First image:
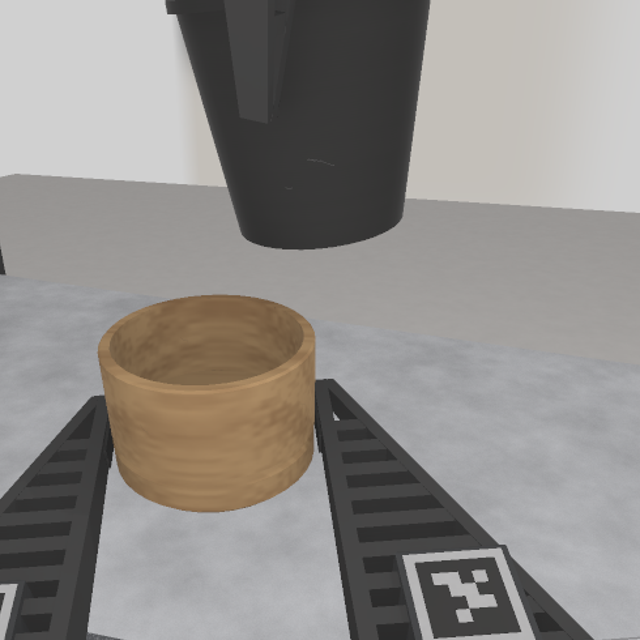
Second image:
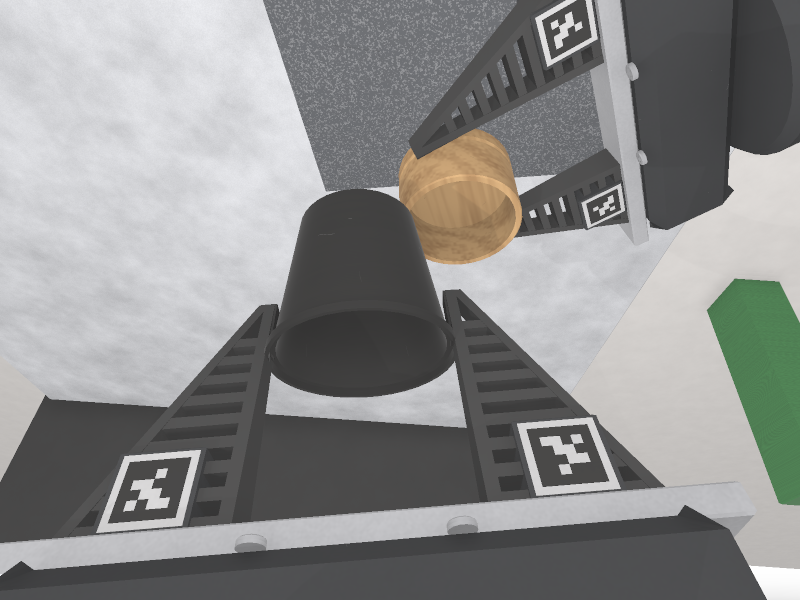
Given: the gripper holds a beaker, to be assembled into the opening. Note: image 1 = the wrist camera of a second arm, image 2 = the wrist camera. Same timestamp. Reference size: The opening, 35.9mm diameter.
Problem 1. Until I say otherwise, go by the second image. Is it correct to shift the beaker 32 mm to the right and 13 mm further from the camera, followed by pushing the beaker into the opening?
Not yet. Tilt the beaker's back end 3.0° to the left and 4.9° nearer to the camera, pivoting on its leading end. Then make that move, and push it straight in.
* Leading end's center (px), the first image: x=320, y=219
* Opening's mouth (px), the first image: x=207, y=336
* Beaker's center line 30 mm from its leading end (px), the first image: x=307, y=60
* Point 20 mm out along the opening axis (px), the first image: x=198, y=230
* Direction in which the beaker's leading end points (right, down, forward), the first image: [0.13, 0.84, 0.53]
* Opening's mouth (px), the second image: x=460, y=224
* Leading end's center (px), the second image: x=357, y=230
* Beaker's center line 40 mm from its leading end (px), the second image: x=362, y=350
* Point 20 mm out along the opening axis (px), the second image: x=466, y=269
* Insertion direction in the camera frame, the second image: [-0.02, -0.79, 0.62]
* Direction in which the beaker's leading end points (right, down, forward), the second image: [-0.07, -0.83, 0.55]
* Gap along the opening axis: 13 mm
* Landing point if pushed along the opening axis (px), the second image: x=359, y=200
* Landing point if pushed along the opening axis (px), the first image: x=319, y=280
